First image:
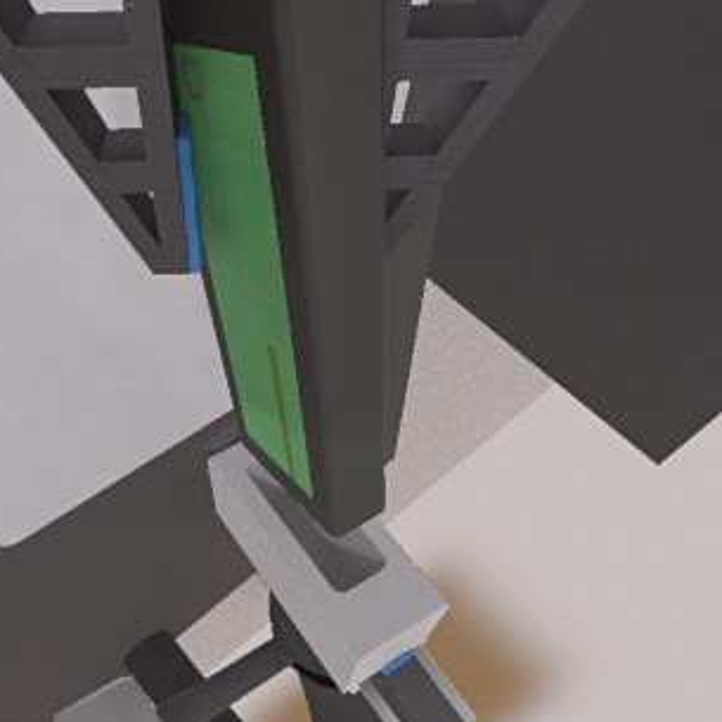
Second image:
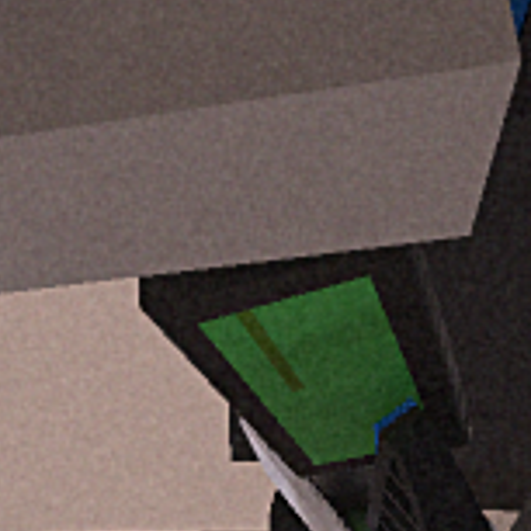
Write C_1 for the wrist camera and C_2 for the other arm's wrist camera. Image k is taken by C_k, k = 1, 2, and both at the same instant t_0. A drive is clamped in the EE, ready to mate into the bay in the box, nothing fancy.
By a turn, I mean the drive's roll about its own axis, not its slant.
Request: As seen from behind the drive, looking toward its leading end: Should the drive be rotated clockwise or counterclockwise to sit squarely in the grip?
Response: Clockwise
